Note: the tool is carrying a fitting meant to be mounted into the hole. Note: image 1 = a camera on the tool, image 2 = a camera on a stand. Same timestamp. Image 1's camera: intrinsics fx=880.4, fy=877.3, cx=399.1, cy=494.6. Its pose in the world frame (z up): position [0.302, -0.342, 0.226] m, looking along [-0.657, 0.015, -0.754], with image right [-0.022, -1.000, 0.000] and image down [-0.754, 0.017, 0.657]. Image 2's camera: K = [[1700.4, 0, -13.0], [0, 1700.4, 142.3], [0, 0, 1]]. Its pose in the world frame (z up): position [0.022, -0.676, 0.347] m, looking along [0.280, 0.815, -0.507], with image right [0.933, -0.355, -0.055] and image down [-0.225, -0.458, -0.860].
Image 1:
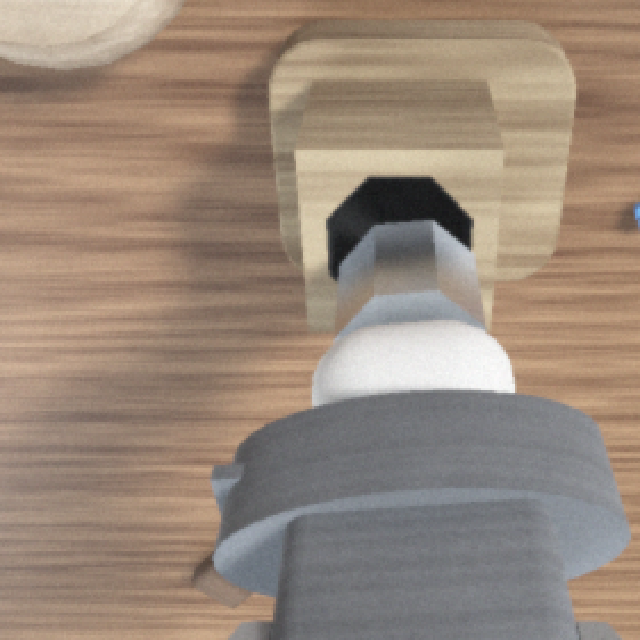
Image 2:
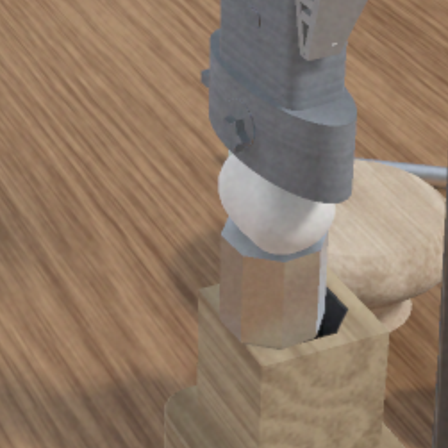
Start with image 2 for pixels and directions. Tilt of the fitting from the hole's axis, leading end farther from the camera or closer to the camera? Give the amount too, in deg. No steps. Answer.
farther, 0.9°
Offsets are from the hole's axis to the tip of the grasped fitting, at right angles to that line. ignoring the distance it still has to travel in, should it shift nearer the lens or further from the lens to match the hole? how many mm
further from the lens, 5 mm
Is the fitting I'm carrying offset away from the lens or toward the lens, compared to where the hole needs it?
It's offset toward the lens.
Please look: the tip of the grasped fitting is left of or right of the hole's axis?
left
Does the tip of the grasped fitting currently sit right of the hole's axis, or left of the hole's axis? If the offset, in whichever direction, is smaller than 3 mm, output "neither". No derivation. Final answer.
left
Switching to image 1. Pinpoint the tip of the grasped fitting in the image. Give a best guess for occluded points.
(408, 281)
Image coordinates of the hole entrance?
(399, 247)
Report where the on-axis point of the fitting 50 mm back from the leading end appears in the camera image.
(414, 429)
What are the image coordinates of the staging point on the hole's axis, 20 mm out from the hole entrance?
(399, 296)
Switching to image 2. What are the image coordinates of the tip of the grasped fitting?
(271, 319)
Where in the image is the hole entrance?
(291, 309)
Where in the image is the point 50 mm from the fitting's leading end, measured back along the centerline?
(277, 166)
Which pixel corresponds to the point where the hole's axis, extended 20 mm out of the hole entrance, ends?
(294, 250)
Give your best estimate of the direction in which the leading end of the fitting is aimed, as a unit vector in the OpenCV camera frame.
[0.06, 0.85, 0.52]
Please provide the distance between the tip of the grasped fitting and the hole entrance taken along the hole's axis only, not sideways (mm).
0 mm
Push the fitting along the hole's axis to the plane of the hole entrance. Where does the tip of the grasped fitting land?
(271, 319)
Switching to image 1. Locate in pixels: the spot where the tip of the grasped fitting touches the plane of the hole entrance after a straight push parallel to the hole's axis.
(408, 280)
